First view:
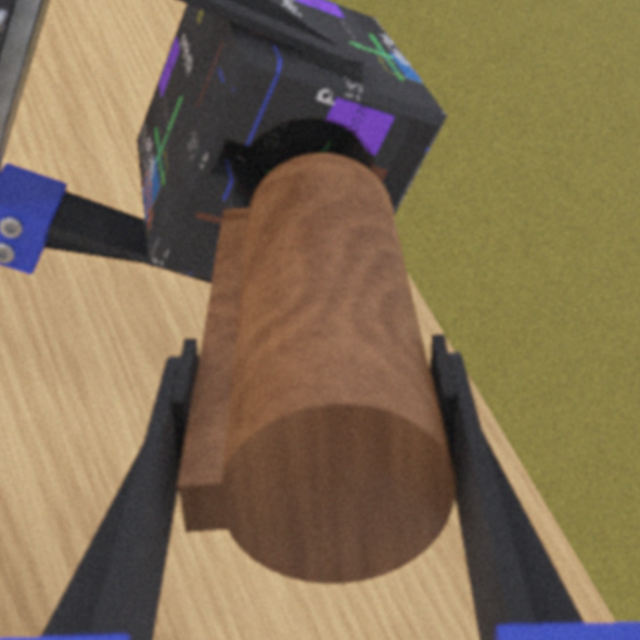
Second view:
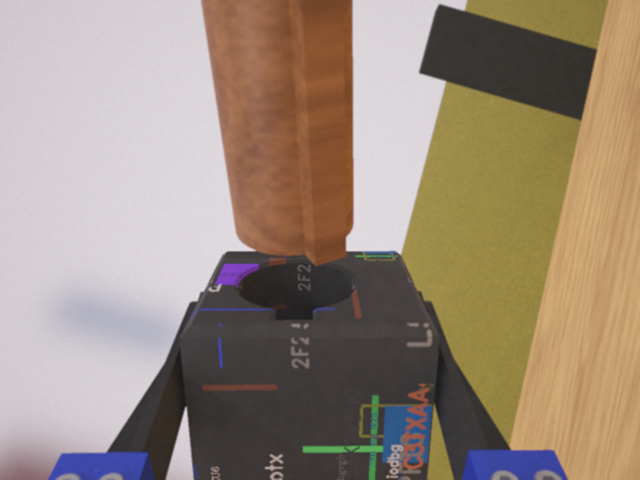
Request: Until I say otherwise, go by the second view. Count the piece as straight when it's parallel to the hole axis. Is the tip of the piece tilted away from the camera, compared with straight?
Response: Yes
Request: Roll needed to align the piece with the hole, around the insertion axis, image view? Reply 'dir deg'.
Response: cw 26.1
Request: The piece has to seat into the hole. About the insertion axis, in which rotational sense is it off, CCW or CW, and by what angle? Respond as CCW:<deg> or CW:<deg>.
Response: CCW:26.1
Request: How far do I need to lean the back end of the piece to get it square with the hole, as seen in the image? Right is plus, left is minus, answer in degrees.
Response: 3.1°
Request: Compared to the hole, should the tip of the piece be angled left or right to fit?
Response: Left.
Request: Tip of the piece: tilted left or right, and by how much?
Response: Right by 3.1°
